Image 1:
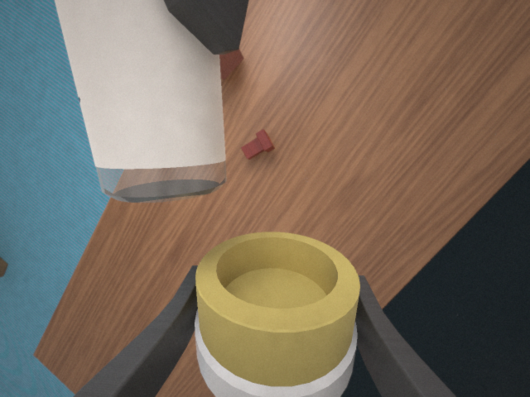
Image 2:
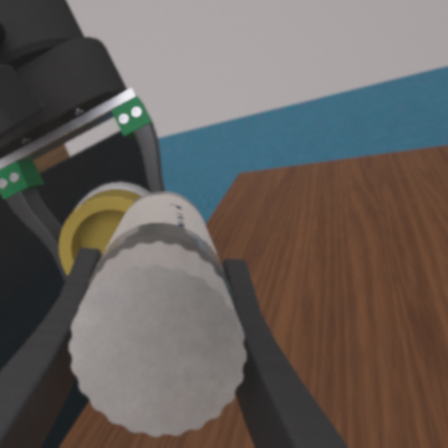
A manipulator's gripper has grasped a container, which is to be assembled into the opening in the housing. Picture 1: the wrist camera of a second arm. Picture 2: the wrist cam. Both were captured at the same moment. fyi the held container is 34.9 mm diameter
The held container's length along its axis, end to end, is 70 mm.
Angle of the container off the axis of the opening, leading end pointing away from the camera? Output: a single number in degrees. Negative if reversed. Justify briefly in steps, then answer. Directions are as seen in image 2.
If it were straight, the container would be seen about 21° from end-on
It's seen about 18° from end-on
Its rear end leans 21 - 18 = 3° closer to the camera, so its leading end points farther from the camera
So: 3
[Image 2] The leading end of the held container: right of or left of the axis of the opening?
Right
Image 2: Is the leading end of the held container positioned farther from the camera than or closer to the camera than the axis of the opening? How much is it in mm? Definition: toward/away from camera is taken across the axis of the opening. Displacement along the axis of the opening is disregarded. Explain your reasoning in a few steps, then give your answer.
Image 2: leading end at (162, 231), opening at (111, 250)
Image 1: leading end at (172, 188), opening at (276, 262)
Let g be the gap along the axis, d the offset away from image 2's camera, and s the offset to the right in image 2
s ≈ 20.4 mm
In image 2 it looks -14.9 mm out along the axis: 0.44 g + 0.89 d - 0.13 s = -14.9
In image 1 it looks 20.9 mm out along the axis: 0.85 g + 0.39 d + 0.37 s = 20.9
Solving: g = 28.5 mm, d = -27.8 mm
So: 27.8 mm closer
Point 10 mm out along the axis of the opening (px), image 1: (277, 238)
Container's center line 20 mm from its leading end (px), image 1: (162, 121)
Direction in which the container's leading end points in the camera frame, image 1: [0.01, 0.96, 0.28]
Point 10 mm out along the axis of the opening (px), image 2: (108, 258)
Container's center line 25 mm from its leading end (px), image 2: (161, 255)
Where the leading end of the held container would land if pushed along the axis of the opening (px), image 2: (163, 211)
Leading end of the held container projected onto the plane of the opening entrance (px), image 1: (180, 267)
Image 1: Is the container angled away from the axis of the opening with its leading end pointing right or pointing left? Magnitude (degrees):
2 degrees right
